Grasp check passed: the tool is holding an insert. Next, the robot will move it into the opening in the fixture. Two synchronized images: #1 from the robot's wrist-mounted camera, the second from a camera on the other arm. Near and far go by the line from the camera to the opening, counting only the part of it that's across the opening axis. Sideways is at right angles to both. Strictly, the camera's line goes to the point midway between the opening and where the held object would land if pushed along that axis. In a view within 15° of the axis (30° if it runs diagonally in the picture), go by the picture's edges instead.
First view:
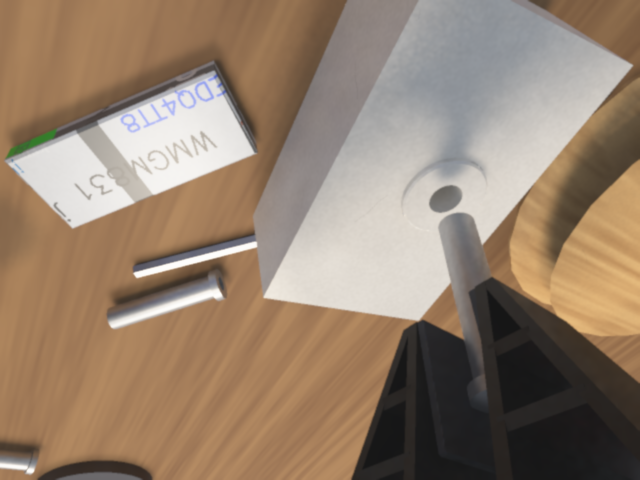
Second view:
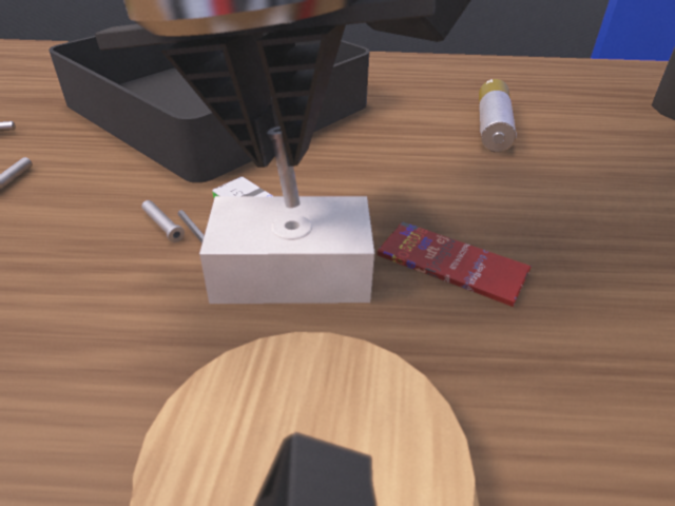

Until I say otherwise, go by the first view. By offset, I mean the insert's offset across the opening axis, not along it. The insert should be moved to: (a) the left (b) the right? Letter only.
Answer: b
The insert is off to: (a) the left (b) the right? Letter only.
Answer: a
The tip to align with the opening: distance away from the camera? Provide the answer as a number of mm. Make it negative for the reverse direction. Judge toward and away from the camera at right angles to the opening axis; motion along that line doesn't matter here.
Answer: +2.2
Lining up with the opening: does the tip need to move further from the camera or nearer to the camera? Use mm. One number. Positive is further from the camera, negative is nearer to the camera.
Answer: +2.2
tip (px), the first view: (456, 225)
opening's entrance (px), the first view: (445, 199)
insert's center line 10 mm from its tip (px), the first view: (468, 269)
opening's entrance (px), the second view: (292, 225)
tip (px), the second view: (292, 204)
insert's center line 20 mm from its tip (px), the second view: (284, 159)
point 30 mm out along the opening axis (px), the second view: (289, 162)
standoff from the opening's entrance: 8.9 mm
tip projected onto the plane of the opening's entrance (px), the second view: (293, 222)
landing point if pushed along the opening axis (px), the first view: (438, 194)
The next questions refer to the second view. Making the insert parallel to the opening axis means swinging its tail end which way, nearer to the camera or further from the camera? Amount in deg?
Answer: 8° nearer
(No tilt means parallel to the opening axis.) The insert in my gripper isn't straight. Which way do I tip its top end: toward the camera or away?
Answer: Toward the camera.
